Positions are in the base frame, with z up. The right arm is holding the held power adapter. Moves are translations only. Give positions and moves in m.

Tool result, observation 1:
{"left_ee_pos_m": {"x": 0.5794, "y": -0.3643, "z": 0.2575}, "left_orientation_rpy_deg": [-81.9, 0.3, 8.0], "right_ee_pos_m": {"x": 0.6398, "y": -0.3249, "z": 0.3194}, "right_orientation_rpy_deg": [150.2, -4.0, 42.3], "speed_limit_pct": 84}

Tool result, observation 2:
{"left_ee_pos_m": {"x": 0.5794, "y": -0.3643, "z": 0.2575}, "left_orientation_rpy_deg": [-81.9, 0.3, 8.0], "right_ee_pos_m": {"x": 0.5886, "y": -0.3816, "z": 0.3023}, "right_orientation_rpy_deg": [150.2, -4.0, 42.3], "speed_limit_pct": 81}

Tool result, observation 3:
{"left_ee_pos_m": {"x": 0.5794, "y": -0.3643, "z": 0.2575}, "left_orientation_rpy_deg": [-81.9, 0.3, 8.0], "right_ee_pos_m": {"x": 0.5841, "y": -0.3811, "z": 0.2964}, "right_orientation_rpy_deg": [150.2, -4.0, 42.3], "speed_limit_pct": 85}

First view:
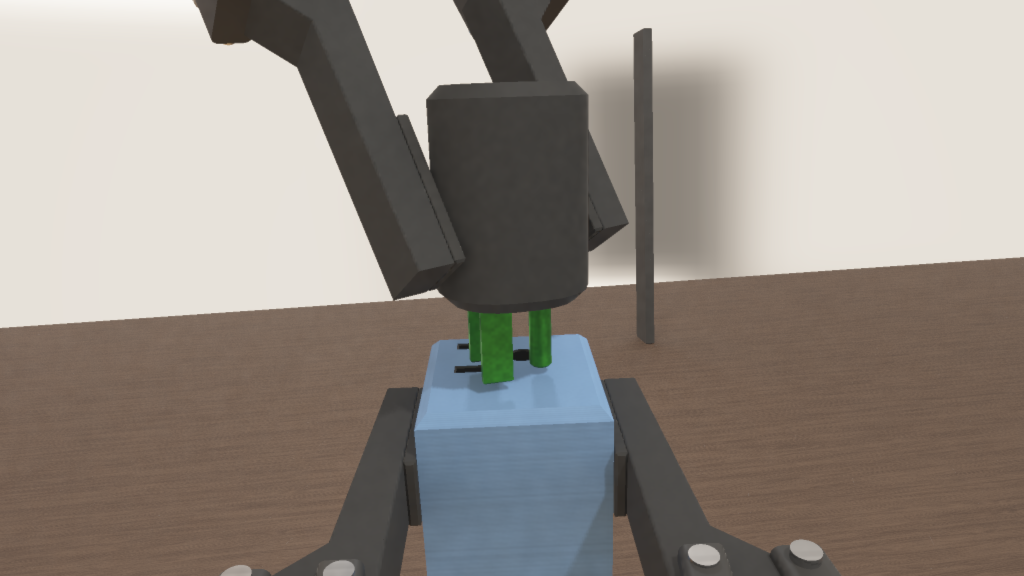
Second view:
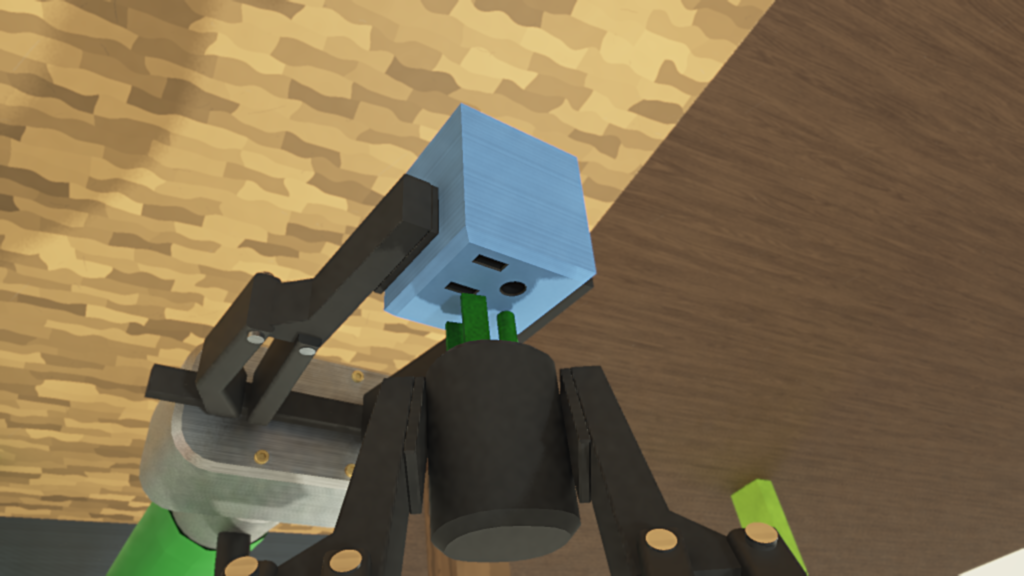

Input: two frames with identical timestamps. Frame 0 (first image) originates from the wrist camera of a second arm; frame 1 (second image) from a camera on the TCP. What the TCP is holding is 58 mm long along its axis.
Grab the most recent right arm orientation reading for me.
[150.2, -4.0, 42.3]
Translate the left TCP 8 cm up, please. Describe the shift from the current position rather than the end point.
{"x": 0.0000, "y": 0.0000, "z": 0.0800}
